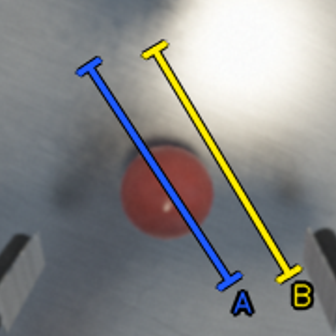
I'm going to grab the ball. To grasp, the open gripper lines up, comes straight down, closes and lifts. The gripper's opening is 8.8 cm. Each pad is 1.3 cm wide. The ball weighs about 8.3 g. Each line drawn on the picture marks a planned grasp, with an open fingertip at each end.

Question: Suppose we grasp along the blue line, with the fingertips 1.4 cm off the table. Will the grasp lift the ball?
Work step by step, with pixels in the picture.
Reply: Open fingertips: (89, 66) and (229, 281)
Way in: clear.
The fingers overlap it by 1.6 cm from their tips.
Width at the pads: 2.9 cm
Once gripped, the pads press on it head-on.
Weight: about 8.3 g
Center of mass: (166, 193), 0.1 cm horizontally from the middle of where it's gripped
The pads can hold that.
Answer: Yes.
